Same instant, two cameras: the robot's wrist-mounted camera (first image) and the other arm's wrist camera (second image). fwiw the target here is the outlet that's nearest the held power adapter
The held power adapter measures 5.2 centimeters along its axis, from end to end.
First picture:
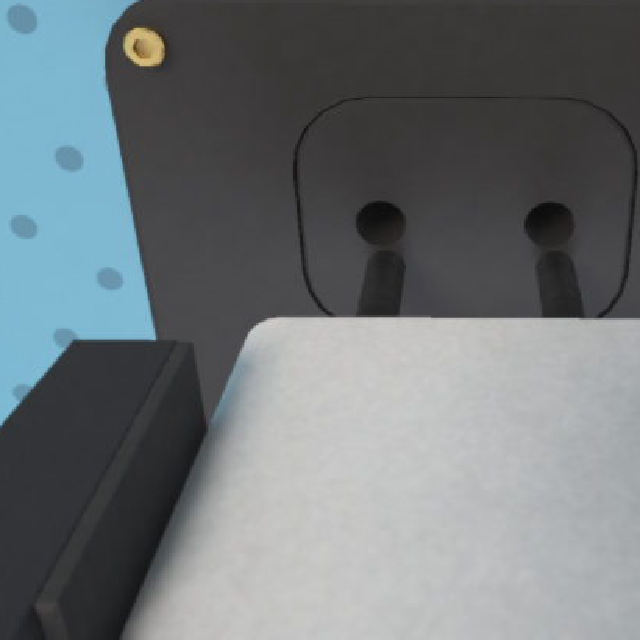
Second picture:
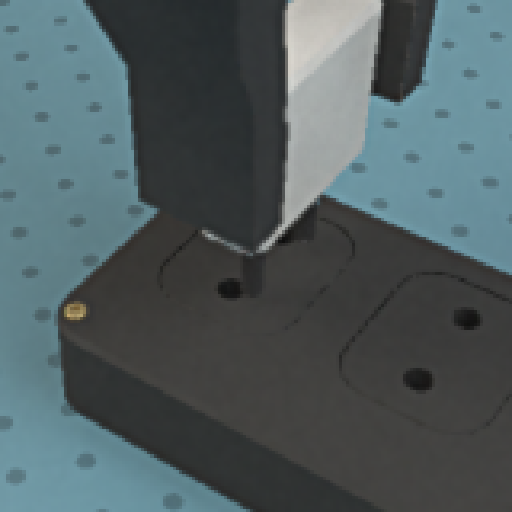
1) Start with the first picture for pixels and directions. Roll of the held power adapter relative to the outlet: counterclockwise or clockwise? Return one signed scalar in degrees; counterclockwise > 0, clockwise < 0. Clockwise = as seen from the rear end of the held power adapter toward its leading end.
0
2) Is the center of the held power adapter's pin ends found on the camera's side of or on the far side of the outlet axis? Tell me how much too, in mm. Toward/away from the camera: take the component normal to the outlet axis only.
Far side, 4 mm
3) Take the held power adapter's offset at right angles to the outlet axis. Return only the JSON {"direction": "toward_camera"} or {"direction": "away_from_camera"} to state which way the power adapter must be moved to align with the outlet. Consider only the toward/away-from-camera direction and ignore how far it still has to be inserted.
{"direction": "toward_camera"}
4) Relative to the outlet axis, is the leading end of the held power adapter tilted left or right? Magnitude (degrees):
0°
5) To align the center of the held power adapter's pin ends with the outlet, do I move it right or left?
Left
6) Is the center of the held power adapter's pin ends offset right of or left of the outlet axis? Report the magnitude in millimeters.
Right, 1 mm
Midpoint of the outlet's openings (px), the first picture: x=465, y=224
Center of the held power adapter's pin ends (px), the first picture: x=470, y=265
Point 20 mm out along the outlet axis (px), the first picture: x=463, y=330
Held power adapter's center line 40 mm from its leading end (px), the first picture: x=469, y=571
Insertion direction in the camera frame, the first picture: [0.01, -0.42, 0.91]
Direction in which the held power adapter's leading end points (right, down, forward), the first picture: [0.01, -0.42, 0.91]
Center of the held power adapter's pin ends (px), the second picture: x=278, y=263
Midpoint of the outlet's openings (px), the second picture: x=257, y=261
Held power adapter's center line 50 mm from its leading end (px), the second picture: x=294, y=47
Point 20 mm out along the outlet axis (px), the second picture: x=261, y=184
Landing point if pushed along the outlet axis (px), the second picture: x=277, y=268
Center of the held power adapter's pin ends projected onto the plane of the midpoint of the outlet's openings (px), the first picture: x=470, y=258
